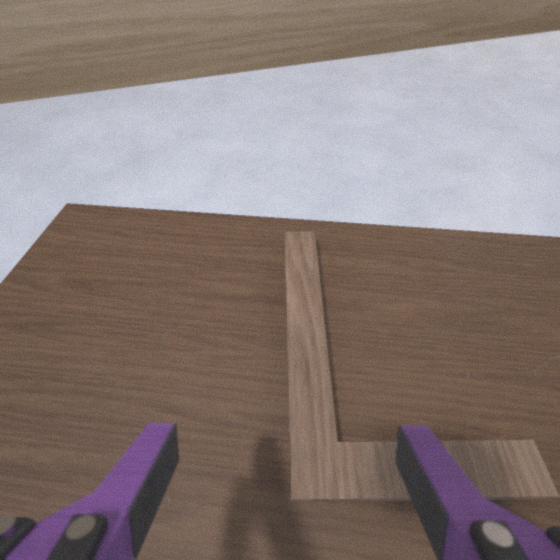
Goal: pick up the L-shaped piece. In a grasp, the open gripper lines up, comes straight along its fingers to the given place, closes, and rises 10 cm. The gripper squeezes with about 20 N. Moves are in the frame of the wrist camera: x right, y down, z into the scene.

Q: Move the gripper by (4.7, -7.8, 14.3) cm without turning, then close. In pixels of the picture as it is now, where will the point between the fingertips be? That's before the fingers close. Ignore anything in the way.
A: (346, 237)

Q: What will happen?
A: A finger hits the L-shaped piece on the way in.

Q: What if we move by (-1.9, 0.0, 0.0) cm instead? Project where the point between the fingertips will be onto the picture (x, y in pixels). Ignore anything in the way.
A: (221, 443)

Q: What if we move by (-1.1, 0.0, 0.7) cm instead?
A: (251, 432)

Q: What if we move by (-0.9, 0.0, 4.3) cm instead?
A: (263, 390)

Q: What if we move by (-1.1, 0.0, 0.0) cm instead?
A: (249, 443)

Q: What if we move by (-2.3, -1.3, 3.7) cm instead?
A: (227, 363)

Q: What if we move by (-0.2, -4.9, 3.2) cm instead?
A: (280, 274)
